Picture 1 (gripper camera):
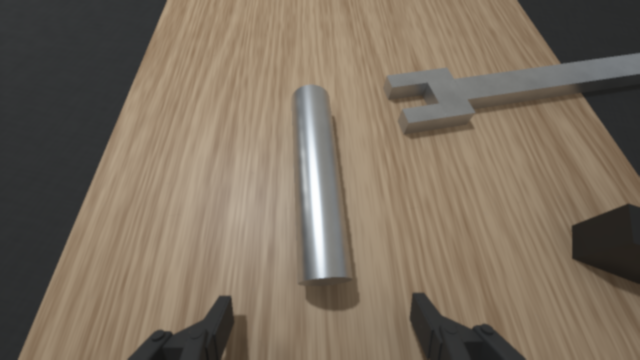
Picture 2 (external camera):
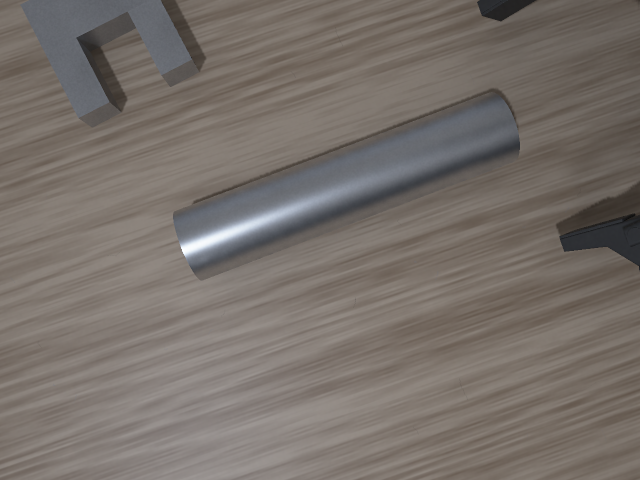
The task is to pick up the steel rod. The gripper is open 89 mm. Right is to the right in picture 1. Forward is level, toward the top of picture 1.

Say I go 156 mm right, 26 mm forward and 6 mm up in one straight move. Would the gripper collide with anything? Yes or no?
Yes
